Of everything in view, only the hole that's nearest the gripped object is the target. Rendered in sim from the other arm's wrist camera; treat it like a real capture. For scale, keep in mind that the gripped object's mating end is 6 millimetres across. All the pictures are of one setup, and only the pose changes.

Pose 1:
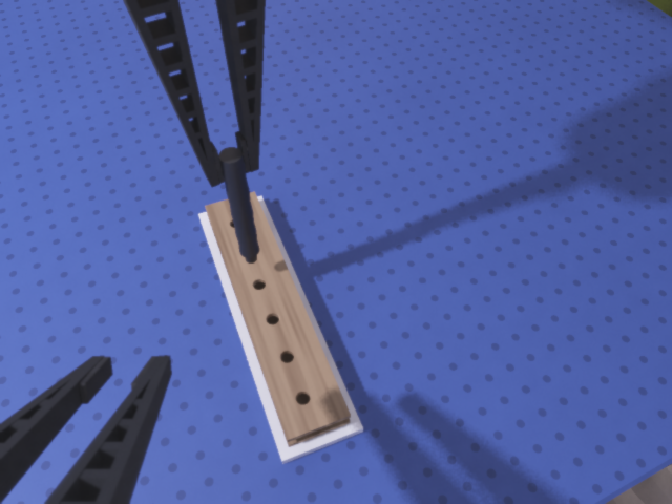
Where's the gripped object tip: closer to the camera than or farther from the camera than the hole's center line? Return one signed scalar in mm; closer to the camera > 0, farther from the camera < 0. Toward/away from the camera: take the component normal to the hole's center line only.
-6
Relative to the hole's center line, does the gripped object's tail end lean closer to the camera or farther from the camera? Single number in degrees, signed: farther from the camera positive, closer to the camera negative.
0

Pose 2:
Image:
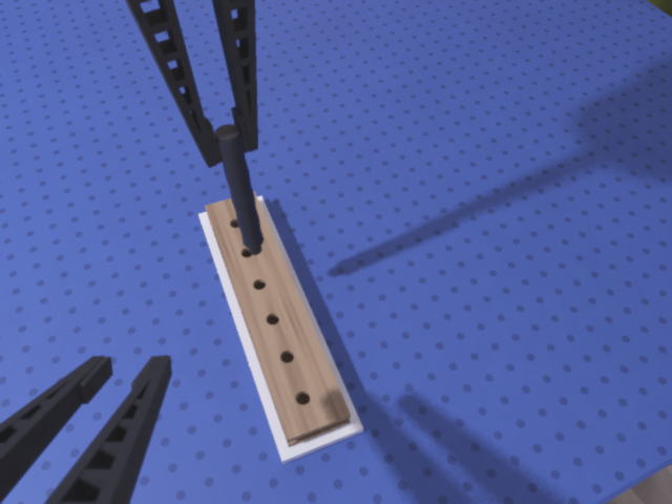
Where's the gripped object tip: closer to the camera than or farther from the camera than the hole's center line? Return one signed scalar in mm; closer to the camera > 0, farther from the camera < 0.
0
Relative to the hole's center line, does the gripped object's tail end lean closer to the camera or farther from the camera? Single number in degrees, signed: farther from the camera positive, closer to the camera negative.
3

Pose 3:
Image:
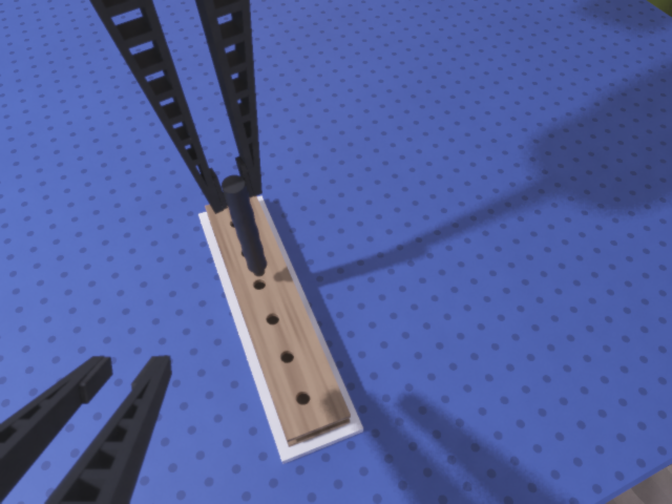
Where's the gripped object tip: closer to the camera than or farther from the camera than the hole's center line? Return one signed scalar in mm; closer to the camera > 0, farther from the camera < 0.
0
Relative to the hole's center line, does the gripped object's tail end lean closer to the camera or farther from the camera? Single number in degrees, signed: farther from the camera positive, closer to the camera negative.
-5

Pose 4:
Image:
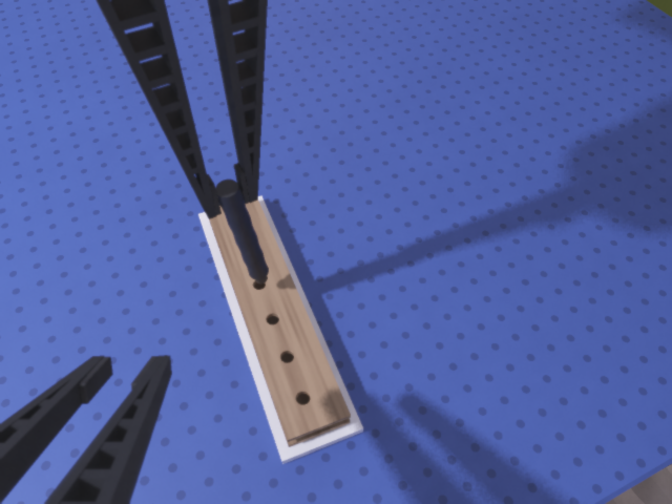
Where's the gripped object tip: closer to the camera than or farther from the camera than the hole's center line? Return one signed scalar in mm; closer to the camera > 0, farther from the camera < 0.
5
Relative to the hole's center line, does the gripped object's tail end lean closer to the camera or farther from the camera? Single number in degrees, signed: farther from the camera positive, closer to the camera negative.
-2

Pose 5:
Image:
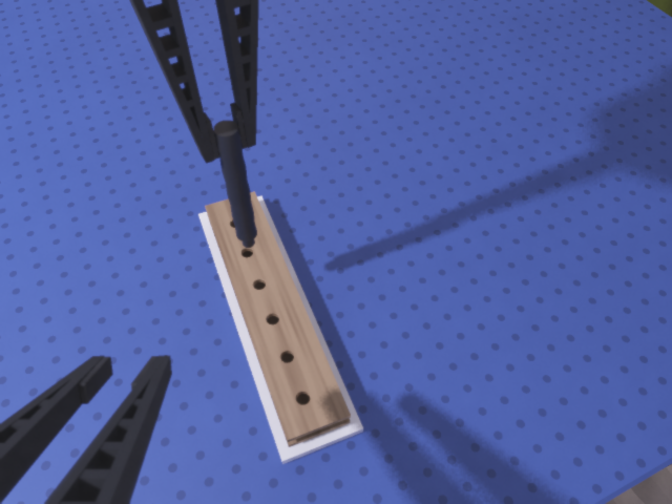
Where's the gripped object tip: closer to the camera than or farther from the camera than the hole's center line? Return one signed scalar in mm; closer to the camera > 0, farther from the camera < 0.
-4
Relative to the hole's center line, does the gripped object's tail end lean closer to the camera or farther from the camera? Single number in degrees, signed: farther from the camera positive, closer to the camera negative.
0
